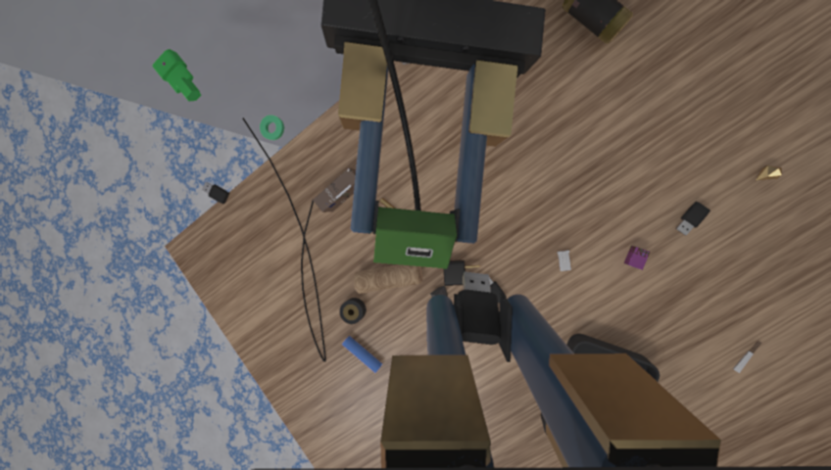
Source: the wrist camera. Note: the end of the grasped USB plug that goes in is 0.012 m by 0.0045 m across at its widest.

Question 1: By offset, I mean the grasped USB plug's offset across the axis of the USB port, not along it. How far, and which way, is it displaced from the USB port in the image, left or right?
27.2 mm right
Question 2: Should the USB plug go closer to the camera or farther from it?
Farther
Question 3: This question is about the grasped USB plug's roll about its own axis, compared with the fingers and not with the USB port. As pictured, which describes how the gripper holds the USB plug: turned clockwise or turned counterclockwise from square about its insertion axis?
It's held turned clockwise from square.
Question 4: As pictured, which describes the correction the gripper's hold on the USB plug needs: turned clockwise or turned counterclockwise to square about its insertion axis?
It needs to be turned counterclockwise.
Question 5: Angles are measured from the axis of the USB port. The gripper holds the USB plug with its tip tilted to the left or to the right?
The tip is tilted to the right.
